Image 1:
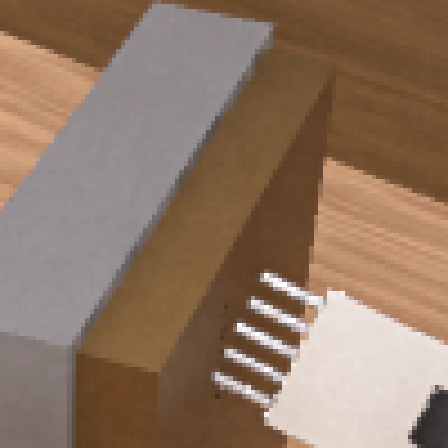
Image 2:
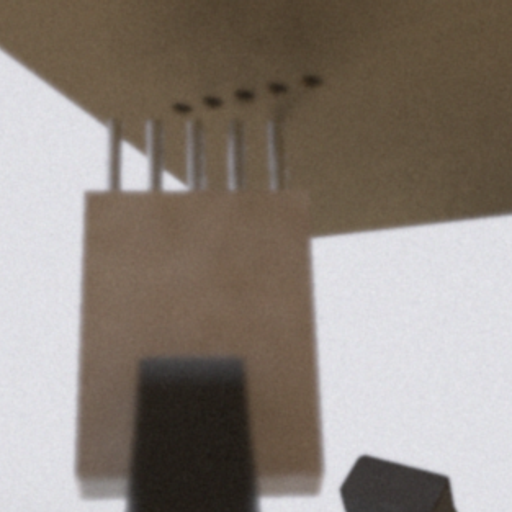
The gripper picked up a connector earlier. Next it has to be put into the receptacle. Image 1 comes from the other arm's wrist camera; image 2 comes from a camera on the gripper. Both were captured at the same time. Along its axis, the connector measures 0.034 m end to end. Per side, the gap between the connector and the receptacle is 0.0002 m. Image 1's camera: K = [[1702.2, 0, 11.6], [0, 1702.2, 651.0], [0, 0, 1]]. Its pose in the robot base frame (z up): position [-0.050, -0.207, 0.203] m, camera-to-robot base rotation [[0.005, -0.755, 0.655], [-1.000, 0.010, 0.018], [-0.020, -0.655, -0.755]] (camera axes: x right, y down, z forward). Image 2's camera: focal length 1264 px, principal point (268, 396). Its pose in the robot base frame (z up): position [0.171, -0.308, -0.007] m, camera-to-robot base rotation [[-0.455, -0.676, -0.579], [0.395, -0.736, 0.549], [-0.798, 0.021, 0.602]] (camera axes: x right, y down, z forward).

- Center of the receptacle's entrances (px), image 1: (221, 353)
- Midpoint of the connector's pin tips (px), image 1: (237, 326)
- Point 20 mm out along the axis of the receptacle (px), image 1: (369, 390)
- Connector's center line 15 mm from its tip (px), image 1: (342, 377)
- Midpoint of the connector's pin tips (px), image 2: (195, 123)
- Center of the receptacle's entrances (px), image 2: (245, 96)
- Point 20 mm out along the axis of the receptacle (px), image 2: (197, 314)
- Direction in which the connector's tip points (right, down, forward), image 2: [-0.03, -0.90, 0.44]
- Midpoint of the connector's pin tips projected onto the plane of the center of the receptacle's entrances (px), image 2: (200, 105)
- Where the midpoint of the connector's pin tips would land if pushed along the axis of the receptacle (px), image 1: (224, 323)
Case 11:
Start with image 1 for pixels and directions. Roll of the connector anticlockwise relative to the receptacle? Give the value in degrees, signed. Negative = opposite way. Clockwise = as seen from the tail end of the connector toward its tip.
-37.8
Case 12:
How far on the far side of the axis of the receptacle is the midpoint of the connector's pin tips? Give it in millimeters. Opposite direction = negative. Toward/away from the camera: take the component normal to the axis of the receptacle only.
-3.1
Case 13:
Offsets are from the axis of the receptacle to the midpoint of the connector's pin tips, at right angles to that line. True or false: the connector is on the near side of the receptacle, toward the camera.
True
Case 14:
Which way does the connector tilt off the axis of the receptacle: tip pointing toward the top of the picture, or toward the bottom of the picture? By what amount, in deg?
11.8° up
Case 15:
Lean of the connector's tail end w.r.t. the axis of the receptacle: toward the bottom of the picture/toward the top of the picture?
Down
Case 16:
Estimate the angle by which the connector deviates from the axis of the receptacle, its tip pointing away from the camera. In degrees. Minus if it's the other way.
-10.9
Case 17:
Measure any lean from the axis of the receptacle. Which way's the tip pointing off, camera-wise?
Toward the camera.
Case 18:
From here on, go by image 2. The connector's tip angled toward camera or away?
away
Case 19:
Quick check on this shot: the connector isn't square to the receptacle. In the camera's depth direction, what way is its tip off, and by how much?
Away from the camera, 11.8°
